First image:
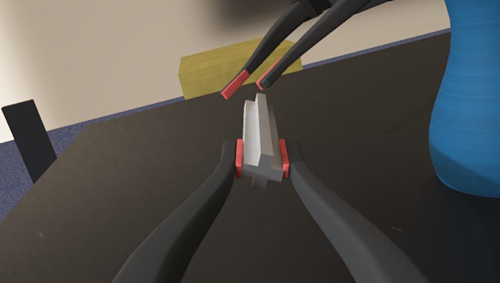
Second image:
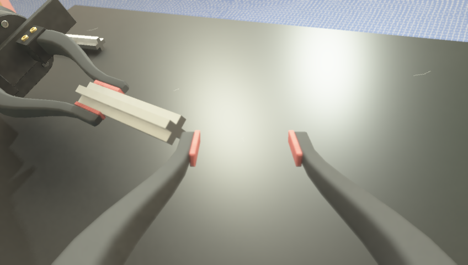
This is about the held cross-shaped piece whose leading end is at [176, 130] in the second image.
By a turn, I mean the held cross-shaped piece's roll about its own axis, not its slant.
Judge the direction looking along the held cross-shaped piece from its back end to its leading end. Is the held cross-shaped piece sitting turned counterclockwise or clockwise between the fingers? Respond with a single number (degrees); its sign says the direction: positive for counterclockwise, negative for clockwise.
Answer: -11.6
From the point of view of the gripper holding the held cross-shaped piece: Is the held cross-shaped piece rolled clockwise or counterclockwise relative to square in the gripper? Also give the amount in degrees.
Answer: 11.6° clockwise
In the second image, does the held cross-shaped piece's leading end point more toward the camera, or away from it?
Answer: Toward
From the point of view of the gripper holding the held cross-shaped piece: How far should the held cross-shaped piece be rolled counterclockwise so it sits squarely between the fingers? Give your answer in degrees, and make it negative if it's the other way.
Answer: 11.6
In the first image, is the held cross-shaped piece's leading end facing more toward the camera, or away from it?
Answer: Away
